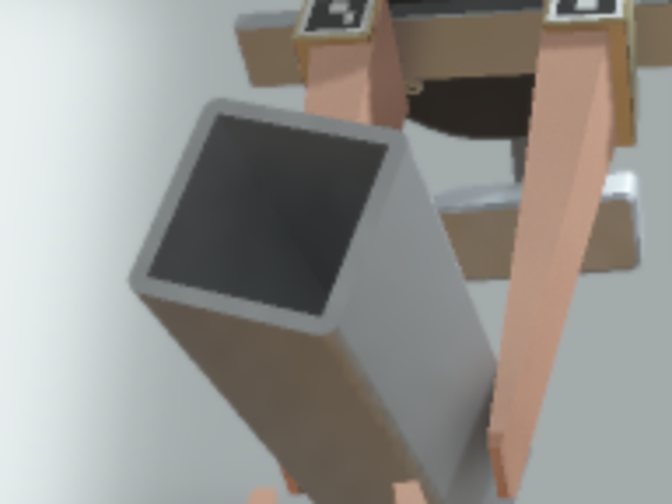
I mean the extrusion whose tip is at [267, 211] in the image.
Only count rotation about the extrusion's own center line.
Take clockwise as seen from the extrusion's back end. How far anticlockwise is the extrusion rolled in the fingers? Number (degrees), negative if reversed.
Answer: 14.6
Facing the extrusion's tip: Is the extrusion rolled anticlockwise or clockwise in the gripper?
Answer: Clockwise
